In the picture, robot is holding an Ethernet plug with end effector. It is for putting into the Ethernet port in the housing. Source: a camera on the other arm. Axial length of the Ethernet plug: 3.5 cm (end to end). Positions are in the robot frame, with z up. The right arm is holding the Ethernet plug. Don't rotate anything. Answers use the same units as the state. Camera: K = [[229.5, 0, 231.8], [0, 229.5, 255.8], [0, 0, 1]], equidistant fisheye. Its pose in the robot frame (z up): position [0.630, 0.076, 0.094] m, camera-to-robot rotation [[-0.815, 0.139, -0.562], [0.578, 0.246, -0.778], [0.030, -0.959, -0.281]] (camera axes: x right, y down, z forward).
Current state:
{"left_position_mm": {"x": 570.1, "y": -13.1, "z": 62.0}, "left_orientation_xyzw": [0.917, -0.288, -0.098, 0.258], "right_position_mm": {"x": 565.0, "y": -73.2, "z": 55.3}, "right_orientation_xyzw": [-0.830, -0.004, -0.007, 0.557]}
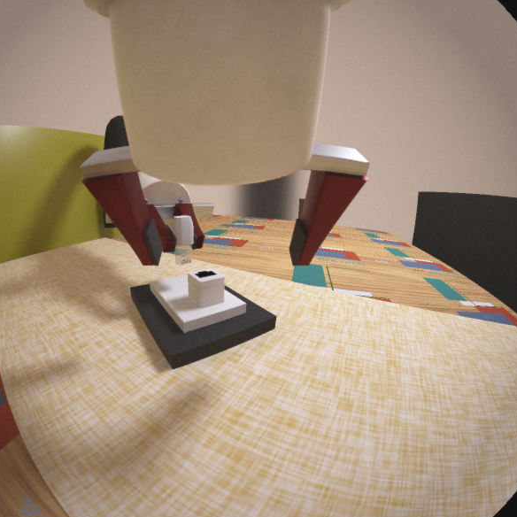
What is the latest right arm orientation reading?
[-0.830, -0.004, -0.007, 0.557]
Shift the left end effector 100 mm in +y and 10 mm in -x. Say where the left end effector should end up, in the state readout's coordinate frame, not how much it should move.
{"x": 560.1, "y": 86.9, "z": 62.0}
